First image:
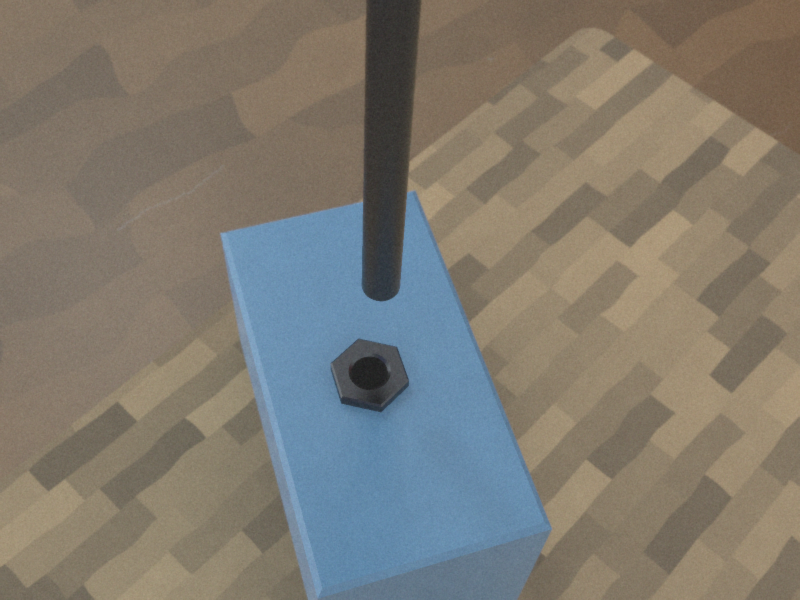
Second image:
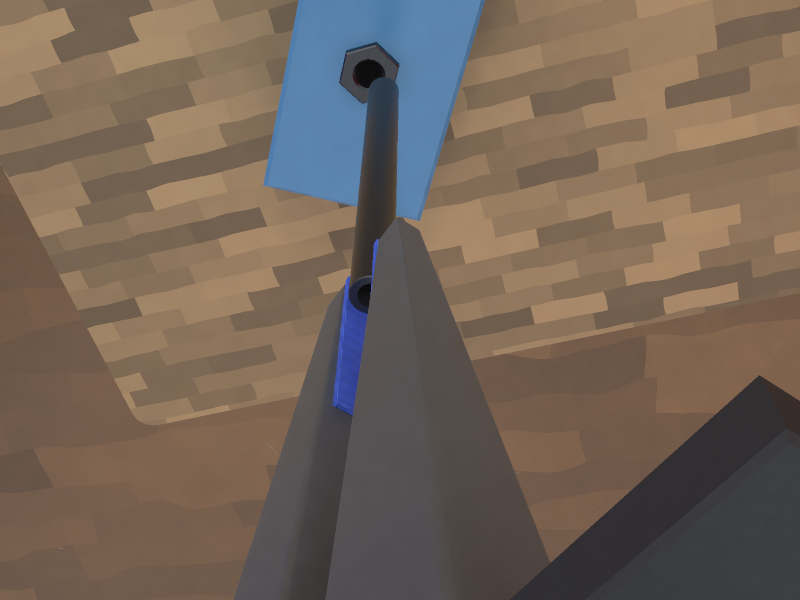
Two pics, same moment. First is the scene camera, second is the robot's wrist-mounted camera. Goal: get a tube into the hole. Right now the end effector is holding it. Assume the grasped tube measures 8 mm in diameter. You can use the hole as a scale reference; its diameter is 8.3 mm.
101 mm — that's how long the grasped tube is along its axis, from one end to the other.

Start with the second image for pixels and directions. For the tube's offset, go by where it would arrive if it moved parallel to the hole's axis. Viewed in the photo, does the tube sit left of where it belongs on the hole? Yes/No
No
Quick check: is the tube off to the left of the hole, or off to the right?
It's off to the right.
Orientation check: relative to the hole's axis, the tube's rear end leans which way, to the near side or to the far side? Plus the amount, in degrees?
0°
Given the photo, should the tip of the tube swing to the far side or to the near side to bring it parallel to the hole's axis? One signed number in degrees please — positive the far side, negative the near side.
0
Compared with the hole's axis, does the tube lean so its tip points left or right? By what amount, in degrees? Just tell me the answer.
0°
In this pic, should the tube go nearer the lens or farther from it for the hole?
Farther
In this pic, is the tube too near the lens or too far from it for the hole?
Too near
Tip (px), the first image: (380, 285)
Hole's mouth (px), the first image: (369, 371)
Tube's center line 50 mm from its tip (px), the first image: (388, 119)
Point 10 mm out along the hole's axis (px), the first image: (370, 349)
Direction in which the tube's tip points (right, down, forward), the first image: [-0.04, 0.54, 0.84]
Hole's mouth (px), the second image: (369, 75)
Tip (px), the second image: (383, 91)
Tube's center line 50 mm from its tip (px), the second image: (378, 171)
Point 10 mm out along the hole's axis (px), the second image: (367, 87)
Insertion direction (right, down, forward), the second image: [0.01, -0.53, 0.85]
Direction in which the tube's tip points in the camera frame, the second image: [0.01, -0.53, 0.85]
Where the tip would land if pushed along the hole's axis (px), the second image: (385, 60)
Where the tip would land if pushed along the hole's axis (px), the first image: (378, 346)
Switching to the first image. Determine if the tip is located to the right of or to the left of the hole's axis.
Right
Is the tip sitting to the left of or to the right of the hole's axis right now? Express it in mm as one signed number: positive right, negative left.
1.7
